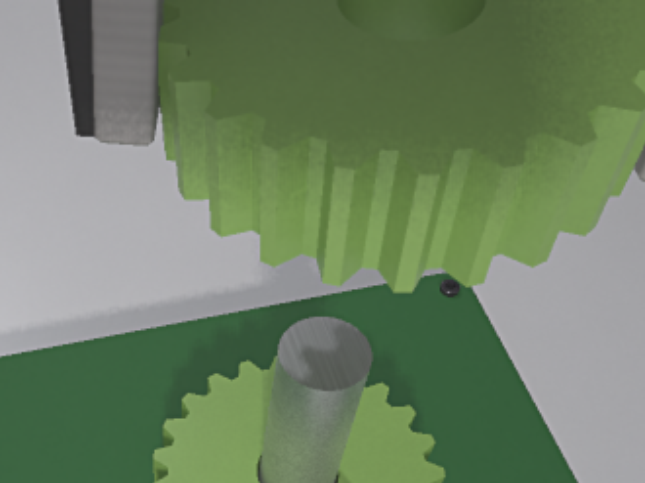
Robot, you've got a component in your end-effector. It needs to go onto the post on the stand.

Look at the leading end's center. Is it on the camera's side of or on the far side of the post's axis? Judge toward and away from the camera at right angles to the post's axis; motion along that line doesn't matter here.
far side
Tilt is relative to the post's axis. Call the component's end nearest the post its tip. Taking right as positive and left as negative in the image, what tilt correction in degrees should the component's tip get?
-4°
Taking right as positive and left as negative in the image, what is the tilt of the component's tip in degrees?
4°
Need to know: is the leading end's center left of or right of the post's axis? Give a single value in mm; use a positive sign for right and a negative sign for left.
1
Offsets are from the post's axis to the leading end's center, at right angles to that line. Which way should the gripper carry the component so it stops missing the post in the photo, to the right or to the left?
It should carry it to the left.
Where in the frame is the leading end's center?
x=390, y=120
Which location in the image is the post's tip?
x=325, y=352
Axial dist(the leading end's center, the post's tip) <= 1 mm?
no
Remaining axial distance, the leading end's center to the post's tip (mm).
33 mm
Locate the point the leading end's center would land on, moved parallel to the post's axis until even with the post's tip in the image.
x=342, y=313
